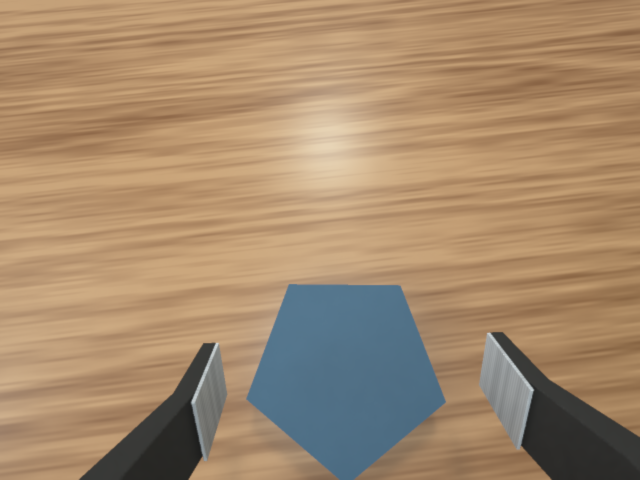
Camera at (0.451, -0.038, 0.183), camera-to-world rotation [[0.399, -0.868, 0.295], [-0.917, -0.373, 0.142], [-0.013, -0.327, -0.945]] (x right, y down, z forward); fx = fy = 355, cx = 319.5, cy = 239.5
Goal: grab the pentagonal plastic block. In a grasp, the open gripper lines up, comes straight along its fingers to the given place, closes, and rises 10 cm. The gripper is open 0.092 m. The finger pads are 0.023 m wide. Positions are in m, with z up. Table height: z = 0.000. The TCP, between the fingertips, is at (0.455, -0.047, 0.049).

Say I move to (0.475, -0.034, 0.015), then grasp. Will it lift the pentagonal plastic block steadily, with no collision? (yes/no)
yes
